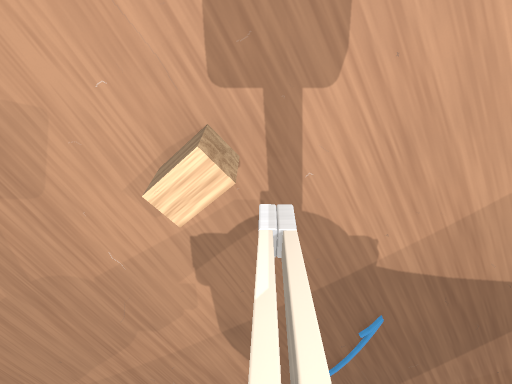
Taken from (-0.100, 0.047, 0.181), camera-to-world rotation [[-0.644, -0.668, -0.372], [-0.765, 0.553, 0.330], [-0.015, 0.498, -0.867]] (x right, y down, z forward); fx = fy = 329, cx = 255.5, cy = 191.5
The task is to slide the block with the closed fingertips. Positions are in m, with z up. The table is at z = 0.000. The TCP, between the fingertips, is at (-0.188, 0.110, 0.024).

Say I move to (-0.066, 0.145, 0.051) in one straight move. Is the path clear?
No
